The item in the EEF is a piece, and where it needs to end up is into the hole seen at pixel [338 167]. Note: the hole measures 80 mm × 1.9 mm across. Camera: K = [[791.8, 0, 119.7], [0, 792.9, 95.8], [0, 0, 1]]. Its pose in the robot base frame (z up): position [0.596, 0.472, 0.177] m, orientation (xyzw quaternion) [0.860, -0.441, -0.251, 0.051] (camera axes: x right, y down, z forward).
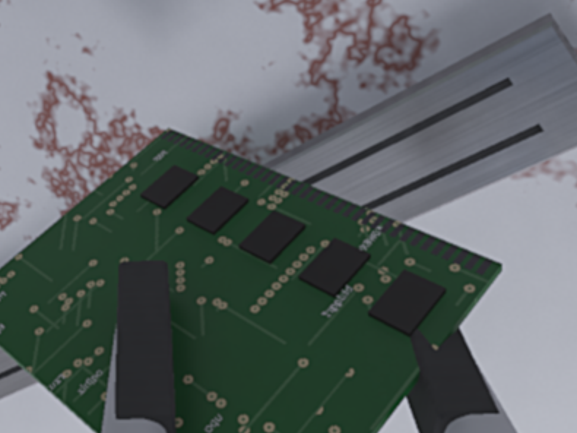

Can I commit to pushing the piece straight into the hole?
No. Tilt the piece's rear end 18° to the right and 30° nearer to the camera, pivoting on its leading end. Twist it 32° anticlockwise, as seen from its rear end. Shift the piece 4.6 mm to the right and 3.5 mm further from the camera. Then slide it straight in.

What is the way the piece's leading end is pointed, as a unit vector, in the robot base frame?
[0.54, -0.16, -0.83]

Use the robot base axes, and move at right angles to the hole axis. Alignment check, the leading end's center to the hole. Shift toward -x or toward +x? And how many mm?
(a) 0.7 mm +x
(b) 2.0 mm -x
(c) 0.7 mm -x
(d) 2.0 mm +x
b

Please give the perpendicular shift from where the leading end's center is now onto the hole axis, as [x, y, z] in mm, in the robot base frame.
[-2.0, -5.4, 0.0]

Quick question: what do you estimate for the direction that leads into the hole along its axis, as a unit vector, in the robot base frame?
[0.00, 0.00, -1.00]

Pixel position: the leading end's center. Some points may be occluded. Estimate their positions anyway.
(306, 185)

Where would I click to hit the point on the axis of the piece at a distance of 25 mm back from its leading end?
(225, 266)

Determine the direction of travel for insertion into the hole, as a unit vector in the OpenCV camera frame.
[0.39, -0.31, 0.87]

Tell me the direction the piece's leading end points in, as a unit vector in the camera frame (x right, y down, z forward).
[0.71, -0.55, 0.44]

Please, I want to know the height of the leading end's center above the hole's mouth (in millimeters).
21.7

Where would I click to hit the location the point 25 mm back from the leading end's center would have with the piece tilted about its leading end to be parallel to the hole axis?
(280, 244)

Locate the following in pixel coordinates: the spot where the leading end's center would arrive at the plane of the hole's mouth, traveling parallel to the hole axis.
(323, 146)
